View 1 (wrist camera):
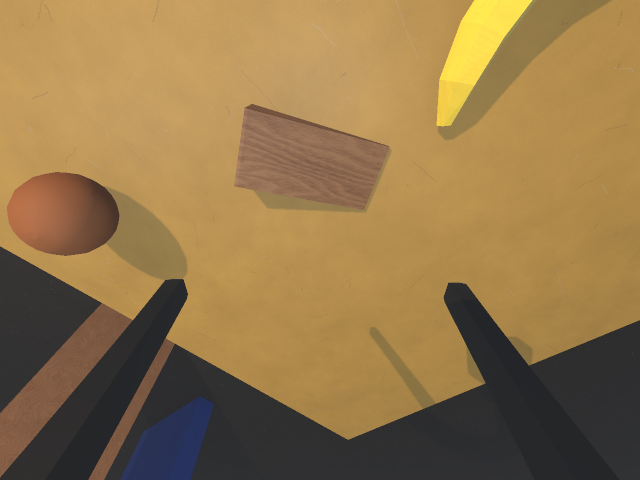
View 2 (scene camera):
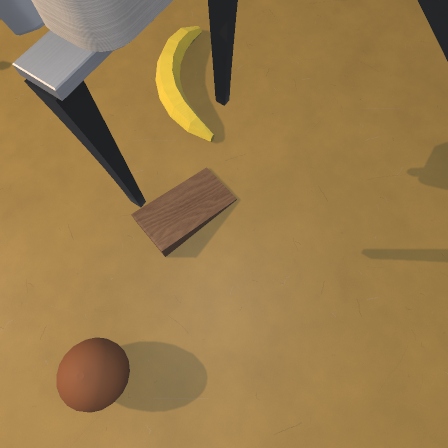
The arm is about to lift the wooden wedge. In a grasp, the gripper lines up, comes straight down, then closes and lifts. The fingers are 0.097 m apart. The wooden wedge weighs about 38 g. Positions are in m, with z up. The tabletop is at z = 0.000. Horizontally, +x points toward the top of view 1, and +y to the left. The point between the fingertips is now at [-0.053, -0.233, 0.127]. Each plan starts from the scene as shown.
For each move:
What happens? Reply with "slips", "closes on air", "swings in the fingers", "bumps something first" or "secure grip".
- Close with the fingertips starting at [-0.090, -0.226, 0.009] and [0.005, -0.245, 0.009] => secure grip
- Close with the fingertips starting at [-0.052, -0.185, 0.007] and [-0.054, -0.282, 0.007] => bumps something first
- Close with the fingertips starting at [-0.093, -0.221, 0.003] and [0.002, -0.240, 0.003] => secure grip
